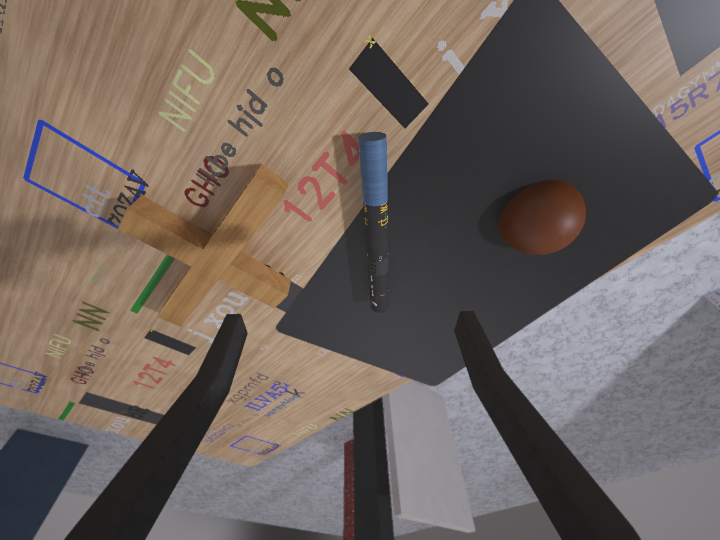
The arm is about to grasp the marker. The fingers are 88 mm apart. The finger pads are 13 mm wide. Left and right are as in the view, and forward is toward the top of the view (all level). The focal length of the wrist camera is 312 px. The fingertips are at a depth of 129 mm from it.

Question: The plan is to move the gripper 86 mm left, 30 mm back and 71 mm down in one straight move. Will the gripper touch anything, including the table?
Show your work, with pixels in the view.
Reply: Path of the gripper's tip: [351, 322] to [218, 270]
Height above the table: 107 mm to 36 mm
Nothing is in the way.
Answer: No.

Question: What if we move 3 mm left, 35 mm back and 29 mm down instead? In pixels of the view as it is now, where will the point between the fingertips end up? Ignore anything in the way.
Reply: [346, 324]

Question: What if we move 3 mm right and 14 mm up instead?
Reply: [359, 351]

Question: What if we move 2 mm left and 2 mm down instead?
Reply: [345, 319]

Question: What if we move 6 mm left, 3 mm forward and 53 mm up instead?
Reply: [331, 463]
